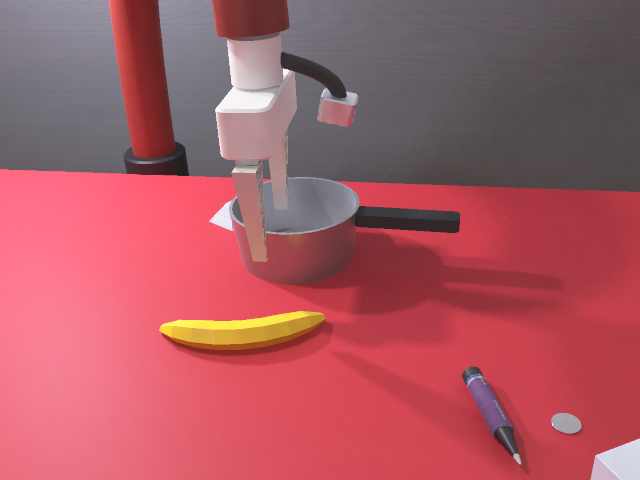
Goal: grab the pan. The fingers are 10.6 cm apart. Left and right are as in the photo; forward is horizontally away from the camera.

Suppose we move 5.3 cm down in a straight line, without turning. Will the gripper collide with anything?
No.
